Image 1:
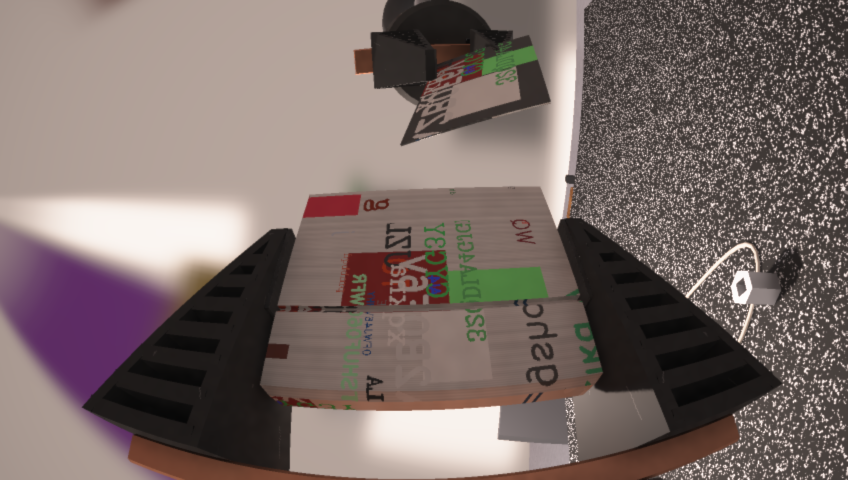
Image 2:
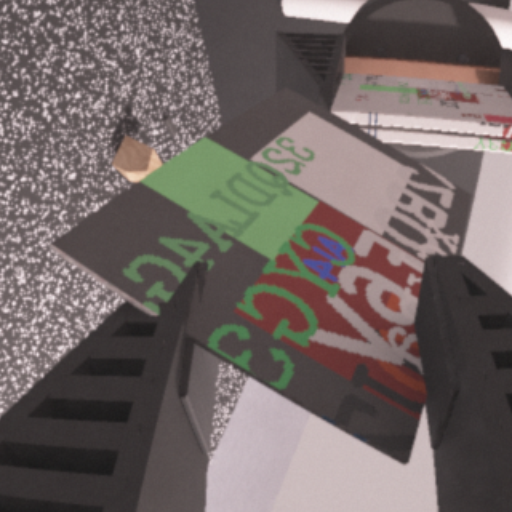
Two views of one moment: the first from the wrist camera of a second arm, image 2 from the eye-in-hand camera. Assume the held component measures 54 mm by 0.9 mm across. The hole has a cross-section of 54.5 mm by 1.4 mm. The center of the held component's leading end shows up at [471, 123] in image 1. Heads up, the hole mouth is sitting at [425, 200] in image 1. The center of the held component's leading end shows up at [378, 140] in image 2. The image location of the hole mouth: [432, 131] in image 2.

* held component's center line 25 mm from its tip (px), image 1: [475, 93]

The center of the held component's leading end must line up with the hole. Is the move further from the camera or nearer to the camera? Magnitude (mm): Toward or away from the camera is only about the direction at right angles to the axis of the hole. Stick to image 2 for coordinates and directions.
8.8 mm further
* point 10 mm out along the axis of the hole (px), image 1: [424, 178]
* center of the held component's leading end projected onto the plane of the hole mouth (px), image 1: [486, 179]

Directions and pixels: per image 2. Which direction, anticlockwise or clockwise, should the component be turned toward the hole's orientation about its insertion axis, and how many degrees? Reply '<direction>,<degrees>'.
anticlockwise,24

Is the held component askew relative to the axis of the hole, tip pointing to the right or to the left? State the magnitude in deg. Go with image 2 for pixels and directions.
11° right

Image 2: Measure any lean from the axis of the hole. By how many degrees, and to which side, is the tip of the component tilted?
11° to the right
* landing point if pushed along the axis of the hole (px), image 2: [380, 106]

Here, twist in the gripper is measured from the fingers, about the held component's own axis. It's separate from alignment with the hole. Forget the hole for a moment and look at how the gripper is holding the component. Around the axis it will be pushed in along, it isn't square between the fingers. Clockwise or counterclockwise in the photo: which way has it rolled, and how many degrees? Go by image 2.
clockwise, 26 degrees
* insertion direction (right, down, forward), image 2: [0.14, -0.54, 0.83]
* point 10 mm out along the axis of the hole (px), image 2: [434, 142]

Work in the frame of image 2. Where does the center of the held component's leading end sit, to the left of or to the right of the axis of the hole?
left
